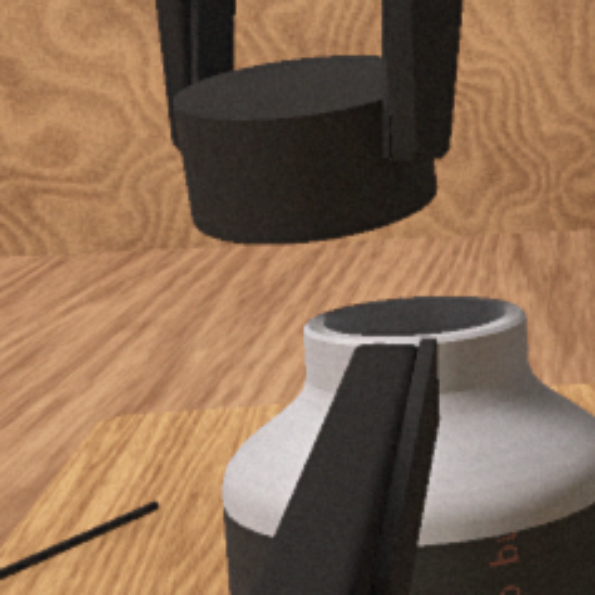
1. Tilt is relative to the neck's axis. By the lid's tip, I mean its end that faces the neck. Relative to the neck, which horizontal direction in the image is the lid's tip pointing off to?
Right
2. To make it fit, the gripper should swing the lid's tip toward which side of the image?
Left
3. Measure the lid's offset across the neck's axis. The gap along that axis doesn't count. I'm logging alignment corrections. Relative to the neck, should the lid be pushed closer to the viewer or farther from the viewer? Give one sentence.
It should be pushed closer to the viewer.
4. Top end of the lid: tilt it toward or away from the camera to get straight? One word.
away
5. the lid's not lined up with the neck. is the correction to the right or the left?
to the right
